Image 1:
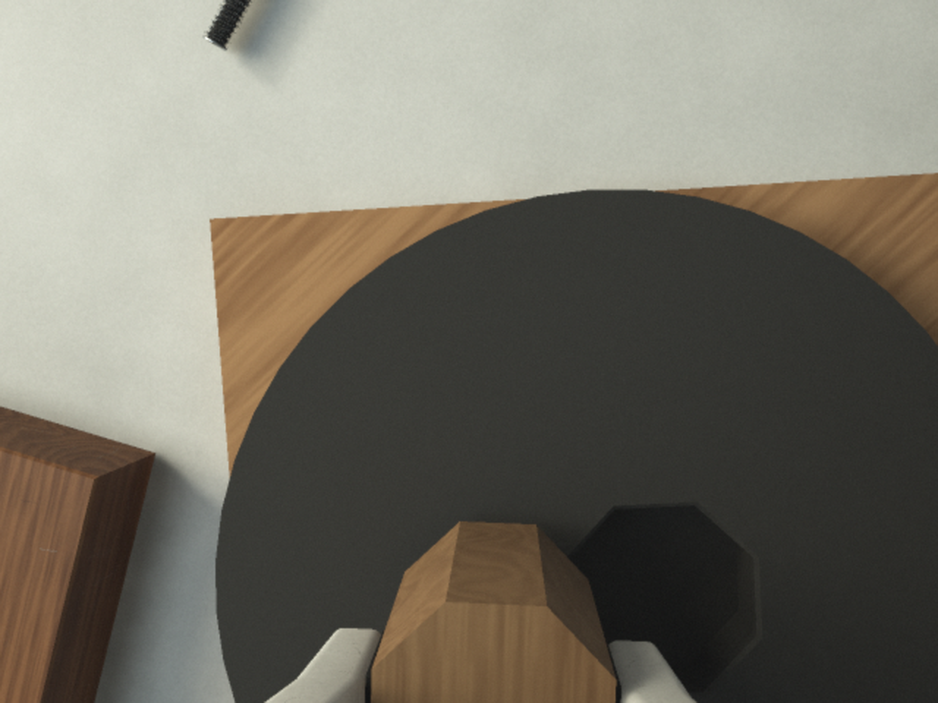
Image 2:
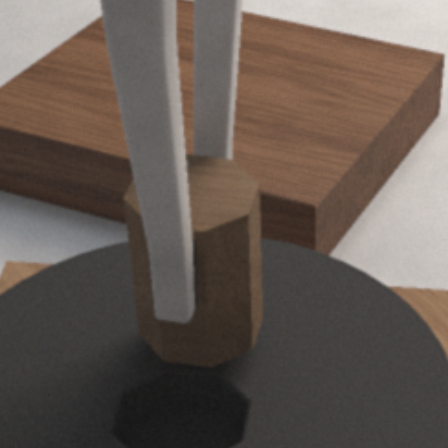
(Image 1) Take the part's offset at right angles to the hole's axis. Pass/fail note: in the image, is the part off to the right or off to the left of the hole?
Off to the left
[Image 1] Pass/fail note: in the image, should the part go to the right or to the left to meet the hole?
To the right
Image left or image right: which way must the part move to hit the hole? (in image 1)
Image right
